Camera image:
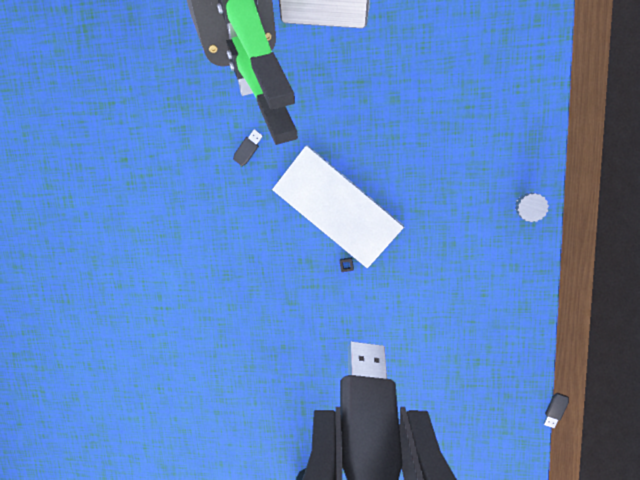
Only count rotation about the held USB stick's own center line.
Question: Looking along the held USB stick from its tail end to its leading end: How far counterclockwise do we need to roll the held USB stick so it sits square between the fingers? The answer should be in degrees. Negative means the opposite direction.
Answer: 15
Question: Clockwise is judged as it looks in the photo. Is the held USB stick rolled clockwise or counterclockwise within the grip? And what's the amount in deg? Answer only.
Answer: 15° clockwise
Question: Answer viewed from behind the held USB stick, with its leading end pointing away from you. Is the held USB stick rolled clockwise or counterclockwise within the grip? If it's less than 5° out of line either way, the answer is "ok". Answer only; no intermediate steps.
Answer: Clockwise
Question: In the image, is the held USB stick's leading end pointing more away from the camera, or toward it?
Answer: Away
